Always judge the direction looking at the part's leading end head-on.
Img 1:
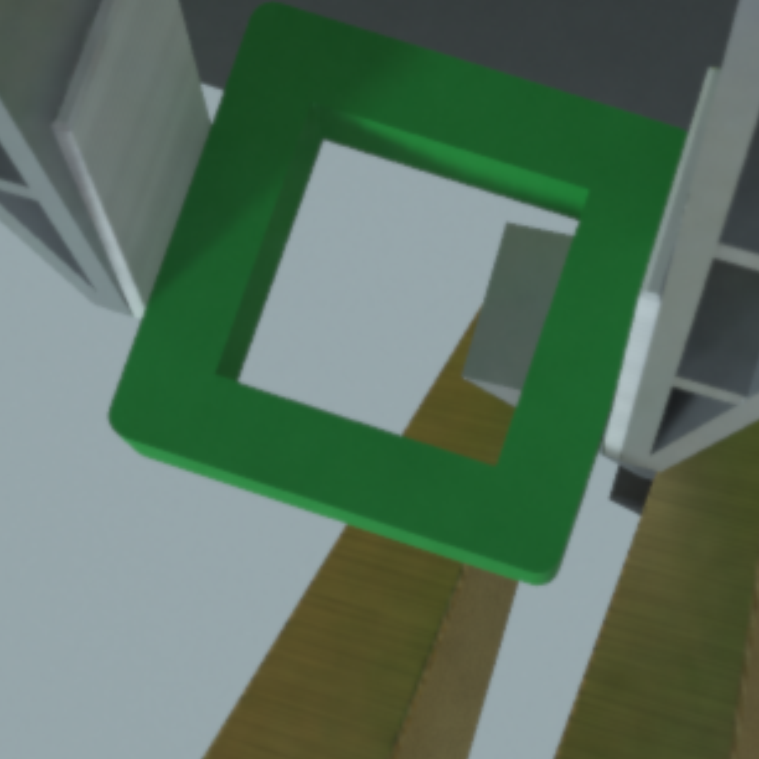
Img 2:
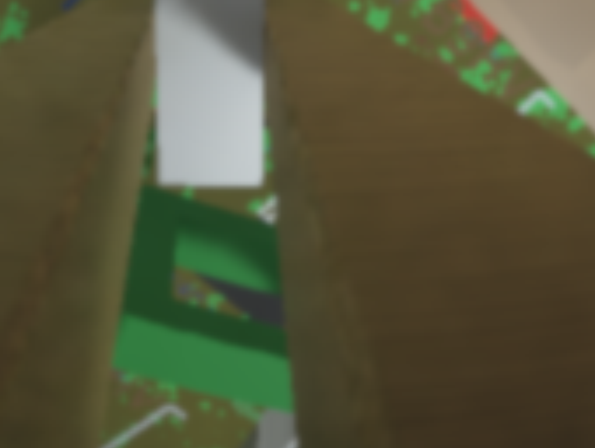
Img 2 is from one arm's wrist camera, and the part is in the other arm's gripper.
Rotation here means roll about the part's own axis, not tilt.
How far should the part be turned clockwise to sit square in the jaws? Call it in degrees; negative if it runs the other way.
1.6
